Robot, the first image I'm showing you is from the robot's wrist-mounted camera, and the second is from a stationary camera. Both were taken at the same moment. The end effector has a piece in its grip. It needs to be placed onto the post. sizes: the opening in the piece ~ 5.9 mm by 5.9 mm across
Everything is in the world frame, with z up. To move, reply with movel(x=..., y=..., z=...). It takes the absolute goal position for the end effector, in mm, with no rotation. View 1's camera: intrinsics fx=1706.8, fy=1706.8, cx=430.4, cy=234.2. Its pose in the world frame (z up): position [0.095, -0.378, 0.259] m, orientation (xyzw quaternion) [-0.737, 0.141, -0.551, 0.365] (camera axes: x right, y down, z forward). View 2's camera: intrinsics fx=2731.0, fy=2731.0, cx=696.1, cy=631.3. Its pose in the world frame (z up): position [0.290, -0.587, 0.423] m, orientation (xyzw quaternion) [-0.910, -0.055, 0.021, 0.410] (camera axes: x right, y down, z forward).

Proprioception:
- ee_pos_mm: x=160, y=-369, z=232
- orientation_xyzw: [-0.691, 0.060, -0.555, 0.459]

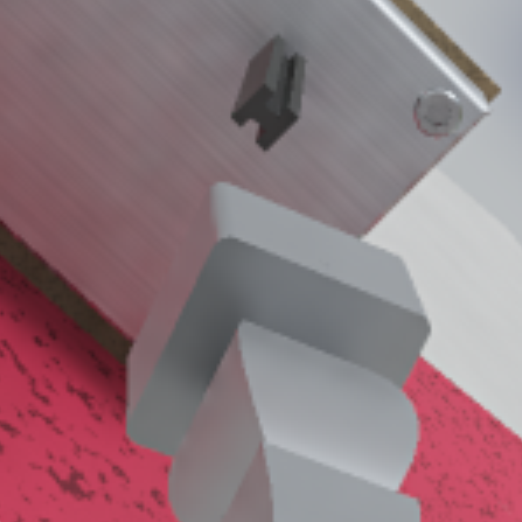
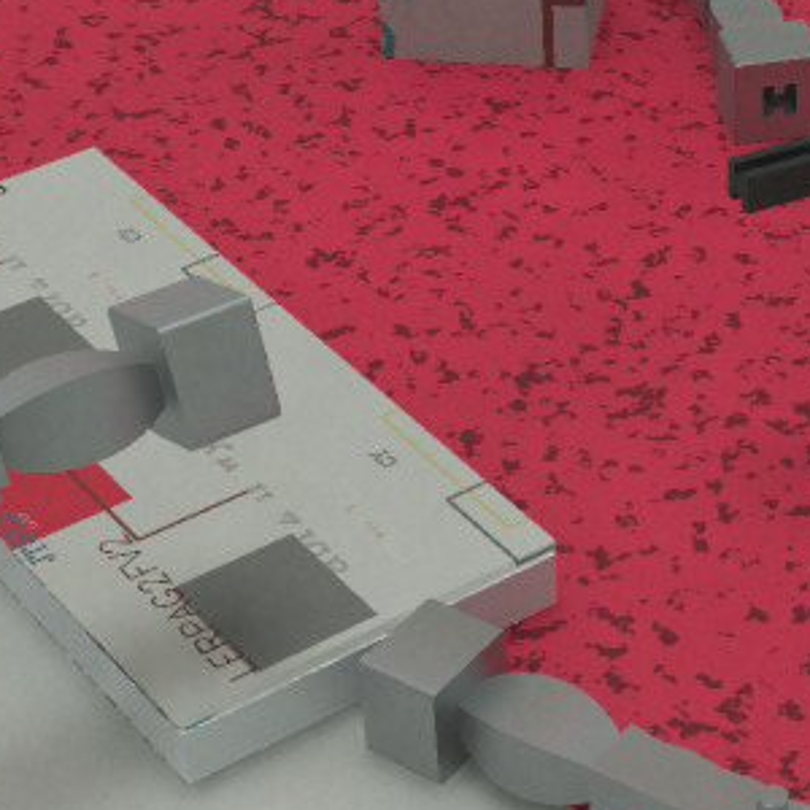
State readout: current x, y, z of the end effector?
x=160, y=-369, z=232
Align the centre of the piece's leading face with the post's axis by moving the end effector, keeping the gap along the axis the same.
movel(x=158, y=-366, z=232)
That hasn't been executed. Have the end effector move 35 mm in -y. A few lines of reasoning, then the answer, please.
Now at x=160, y=-369, z=232
Move by x=0, y=-35, z=0
x: 160 + 0 = 160
y: -369 - 35 = -404
z: 232 + 0 = 232
So: movel(x=160, y=-404, z=232)
